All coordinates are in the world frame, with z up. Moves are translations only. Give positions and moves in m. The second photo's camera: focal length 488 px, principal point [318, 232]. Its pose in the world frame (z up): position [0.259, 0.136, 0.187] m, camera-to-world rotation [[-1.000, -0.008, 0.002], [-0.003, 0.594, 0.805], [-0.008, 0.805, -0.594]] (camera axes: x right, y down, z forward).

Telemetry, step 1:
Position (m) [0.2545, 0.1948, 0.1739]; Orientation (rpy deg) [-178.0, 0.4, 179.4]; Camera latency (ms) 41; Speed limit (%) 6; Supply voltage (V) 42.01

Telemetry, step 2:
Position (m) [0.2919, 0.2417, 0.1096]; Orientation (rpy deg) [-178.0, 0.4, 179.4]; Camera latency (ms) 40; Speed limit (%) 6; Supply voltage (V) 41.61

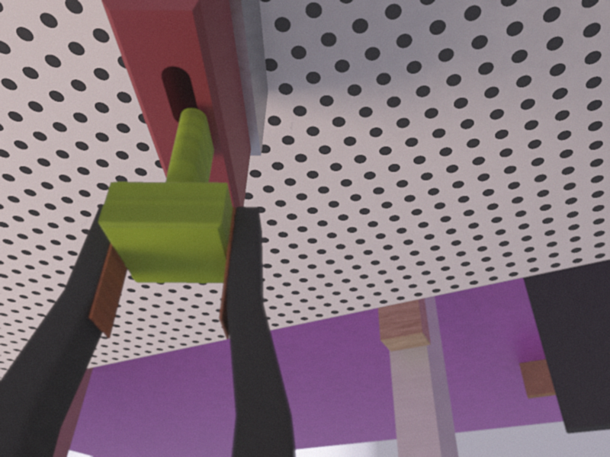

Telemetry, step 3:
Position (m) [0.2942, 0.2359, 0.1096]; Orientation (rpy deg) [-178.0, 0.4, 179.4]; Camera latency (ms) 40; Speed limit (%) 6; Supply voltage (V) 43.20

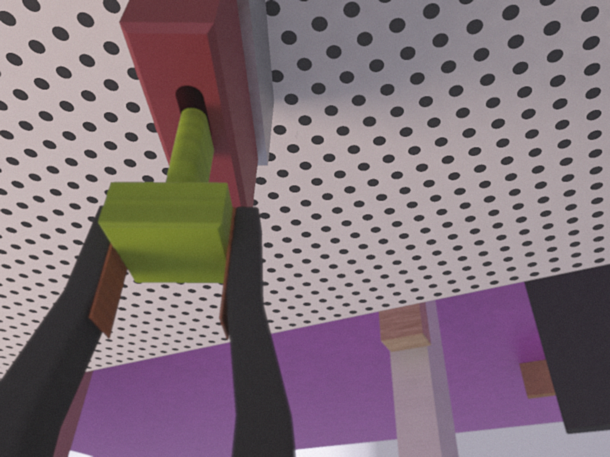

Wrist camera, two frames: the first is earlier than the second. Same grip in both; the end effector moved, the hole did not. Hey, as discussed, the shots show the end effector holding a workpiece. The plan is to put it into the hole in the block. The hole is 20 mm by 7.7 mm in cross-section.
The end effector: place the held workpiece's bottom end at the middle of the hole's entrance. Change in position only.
[0.0001, -0.0060, -0.0014]
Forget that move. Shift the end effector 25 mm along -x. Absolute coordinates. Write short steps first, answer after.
Now at [0.2942, 0.2359, 0.1096]
Move by [-0.0250, 0.0000, 0.0000]
x: 0.2942 - 0.0250 = 0.2692
y: 0.2359 + 0.0000 = 0.2359
z: 0.1096 + 0.0000 = 0.1096
Final answer: [0.2692, 0.2359, 0.1096]
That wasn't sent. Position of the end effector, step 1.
[0.2545, 0.1948, 0.1739]
